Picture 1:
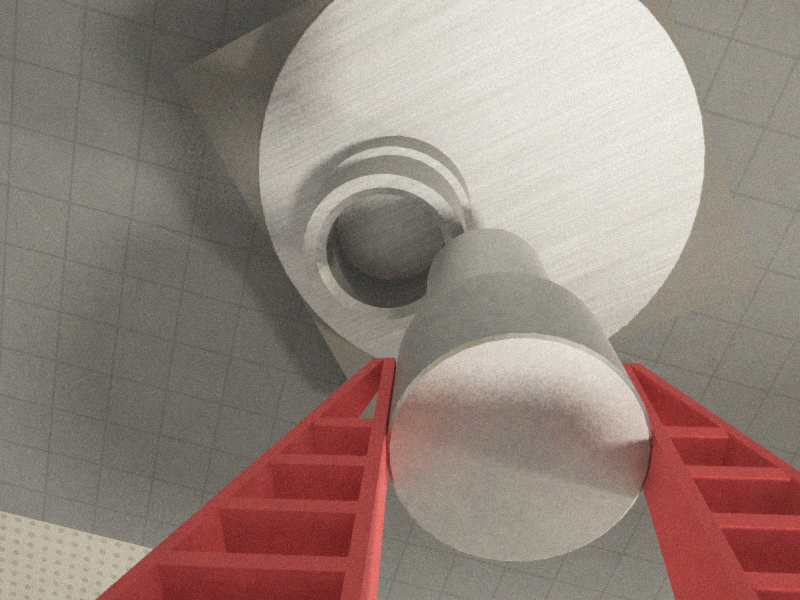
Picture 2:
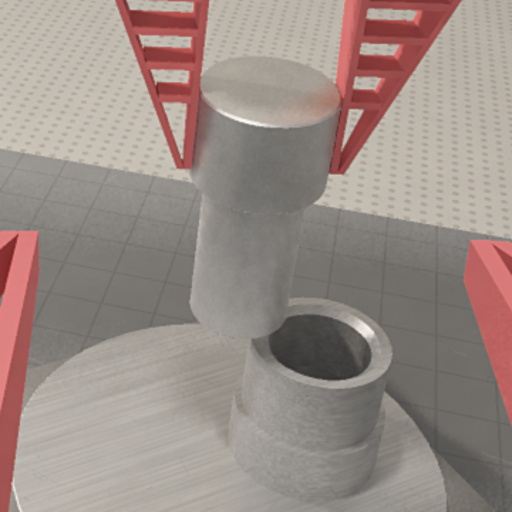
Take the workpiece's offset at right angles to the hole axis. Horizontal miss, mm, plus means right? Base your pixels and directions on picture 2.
-23 mm
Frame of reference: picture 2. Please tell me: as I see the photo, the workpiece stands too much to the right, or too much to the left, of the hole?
Too much to the left
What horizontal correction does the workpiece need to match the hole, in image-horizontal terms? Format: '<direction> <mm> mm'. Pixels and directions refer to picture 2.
right 23 mm
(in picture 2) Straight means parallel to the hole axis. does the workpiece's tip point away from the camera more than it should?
yes
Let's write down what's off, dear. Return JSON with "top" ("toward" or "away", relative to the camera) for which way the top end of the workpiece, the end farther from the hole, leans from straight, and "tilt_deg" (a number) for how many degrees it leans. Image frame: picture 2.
{"top": "toward", "tilt_deg": 2}
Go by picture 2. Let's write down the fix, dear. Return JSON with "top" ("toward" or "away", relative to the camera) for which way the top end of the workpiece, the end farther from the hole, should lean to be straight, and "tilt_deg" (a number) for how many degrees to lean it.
{"top": "away", "tilt_deg": 2}
